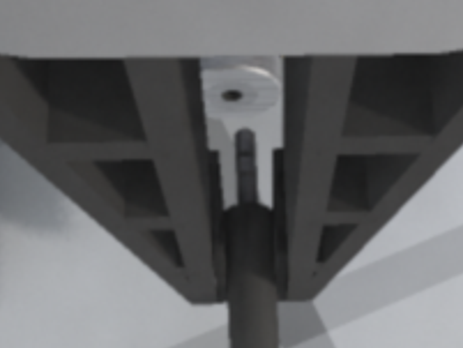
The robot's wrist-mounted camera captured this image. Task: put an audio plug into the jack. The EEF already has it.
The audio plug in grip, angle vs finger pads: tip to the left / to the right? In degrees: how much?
0°
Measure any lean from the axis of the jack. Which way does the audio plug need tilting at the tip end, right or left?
Left
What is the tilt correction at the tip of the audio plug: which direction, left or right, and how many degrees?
Left, 2°
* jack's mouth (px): (232, 95)
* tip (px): (244, 131)
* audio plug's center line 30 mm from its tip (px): (252, 308)
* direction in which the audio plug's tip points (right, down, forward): [-0.07, -0.96, 0.26]
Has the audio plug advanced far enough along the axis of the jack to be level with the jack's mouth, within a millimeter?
no
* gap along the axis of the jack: 7.9 mm
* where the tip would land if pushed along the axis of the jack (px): (240, 87)
